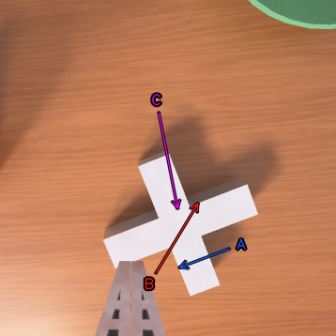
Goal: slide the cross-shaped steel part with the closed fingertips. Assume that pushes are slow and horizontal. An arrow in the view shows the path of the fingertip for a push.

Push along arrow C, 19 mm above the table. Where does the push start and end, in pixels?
From [158, 112] to [177, 208]

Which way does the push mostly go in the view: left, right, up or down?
down

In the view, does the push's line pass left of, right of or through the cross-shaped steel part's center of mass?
Through it

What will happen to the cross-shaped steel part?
It slides along with almost no turn.
